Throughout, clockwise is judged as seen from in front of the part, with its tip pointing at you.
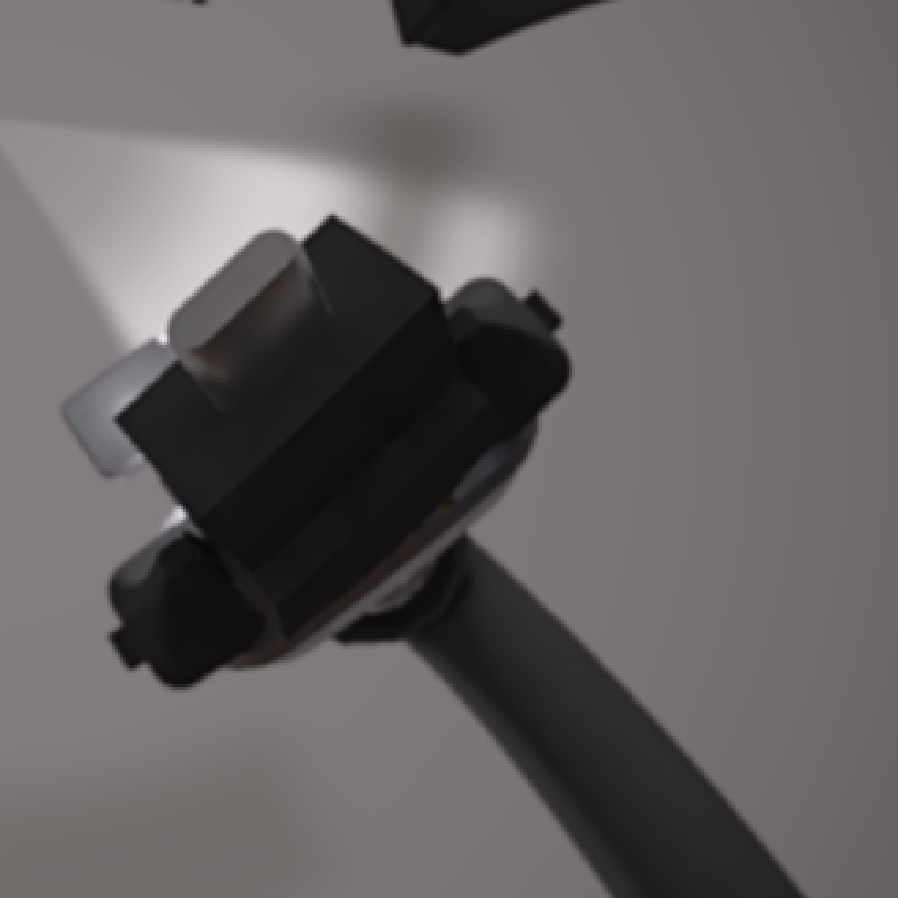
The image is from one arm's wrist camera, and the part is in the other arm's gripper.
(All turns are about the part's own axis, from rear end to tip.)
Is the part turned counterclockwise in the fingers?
Yes
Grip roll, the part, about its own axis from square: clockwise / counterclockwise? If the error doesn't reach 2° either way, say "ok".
Counterclockwise
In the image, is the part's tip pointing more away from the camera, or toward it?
Toward
